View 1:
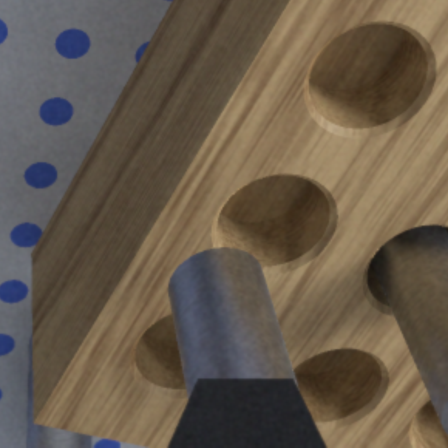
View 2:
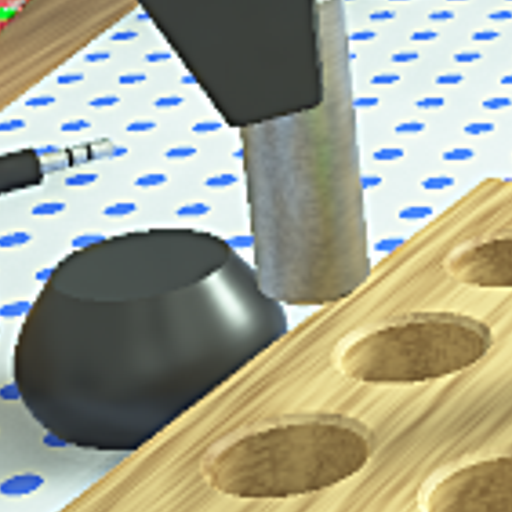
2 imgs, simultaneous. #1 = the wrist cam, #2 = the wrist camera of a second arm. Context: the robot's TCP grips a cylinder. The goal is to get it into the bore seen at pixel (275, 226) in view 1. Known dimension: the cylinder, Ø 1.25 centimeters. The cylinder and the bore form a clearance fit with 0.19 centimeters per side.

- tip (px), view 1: x=214, y=277
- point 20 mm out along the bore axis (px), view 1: x=311, y=335
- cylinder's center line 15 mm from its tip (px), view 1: x=237, y=372
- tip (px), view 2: x=314, y=284
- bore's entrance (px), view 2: x=412, y=346
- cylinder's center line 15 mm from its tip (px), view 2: x=301, y=161
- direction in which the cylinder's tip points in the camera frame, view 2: [0.03, 0.95, 0.32]
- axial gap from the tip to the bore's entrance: 8.6 mm
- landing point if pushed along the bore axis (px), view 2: x=323, y=354
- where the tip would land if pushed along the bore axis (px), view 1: x=203, y=233
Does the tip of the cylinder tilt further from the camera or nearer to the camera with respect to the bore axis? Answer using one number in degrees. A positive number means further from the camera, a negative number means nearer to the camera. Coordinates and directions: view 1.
-2
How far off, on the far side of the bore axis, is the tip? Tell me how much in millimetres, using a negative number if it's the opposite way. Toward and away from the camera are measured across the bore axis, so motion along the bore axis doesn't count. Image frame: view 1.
-2.5
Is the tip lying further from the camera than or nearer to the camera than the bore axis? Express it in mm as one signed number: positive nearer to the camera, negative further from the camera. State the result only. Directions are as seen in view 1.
2.5
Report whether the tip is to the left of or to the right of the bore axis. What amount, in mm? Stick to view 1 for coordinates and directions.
left, 9.7 mm
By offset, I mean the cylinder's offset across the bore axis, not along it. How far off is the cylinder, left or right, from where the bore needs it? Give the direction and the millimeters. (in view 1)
9.7 mm left
